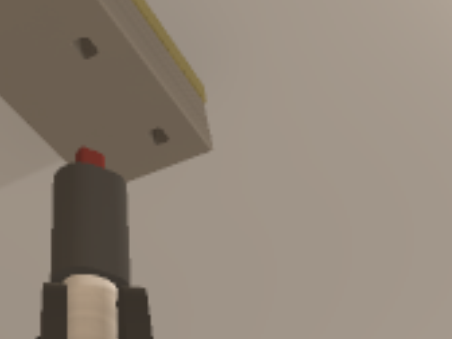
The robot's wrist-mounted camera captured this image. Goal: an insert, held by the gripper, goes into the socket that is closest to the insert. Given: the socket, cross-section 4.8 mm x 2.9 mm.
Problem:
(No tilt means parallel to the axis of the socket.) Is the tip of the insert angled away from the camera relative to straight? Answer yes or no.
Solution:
yes
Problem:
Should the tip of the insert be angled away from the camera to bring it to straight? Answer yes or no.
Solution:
no
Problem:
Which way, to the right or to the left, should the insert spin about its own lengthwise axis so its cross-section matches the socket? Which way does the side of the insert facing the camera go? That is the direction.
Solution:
right
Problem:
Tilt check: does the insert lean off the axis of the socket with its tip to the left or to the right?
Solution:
right
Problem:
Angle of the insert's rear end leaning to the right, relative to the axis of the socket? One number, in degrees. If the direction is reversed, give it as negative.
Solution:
-4.7
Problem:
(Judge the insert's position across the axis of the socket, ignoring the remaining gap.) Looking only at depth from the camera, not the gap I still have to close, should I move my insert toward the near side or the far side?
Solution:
Toward the near side.
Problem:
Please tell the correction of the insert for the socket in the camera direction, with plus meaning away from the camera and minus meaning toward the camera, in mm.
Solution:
-4 mm
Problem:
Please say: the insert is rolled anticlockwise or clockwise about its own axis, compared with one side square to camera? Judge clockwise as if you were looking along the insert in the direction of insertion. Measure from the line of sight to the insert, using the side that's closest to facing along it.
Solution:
clockwise
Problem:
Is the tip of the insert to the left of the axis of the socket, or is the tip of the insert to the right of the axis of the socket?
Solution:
left
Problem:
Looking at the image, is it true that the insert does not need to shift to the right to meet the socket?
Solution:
No
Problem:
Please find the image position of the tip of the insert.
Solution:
[89, 154]
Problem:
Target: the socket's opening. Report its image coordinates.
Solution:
[85, 48]
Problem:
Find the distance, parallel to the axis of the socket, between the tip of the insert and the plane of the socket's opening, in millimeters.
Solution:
17 mm
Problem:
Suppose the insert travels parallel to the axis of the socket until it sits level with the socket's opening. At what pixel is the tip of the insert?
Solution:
[78, 65]
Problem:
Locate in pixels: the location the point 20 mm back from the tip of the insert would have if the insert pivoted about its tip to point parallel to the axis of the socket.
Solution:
[104, 274]
